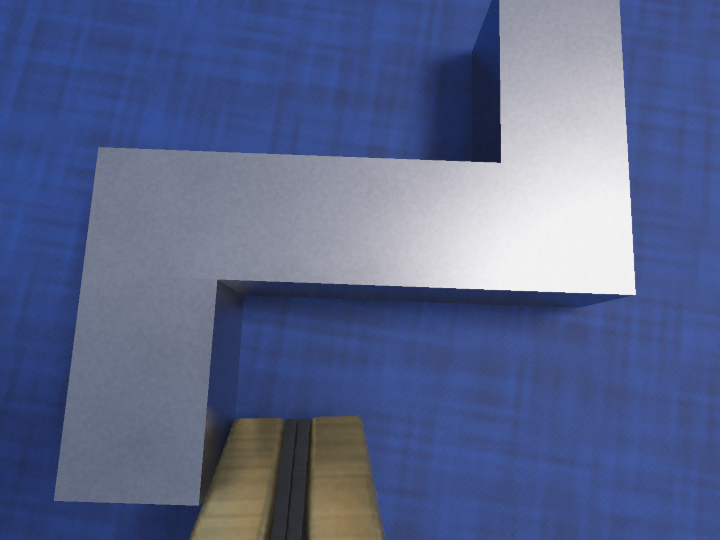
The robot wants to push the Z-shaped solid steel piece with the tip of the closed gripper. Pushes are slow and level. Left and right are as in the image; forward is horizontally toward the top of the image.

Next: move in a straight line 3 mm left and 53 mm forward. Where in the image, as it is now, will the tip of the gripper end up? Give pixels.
(292, 176)

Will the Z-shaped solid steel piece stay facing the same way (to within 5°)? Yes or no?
No
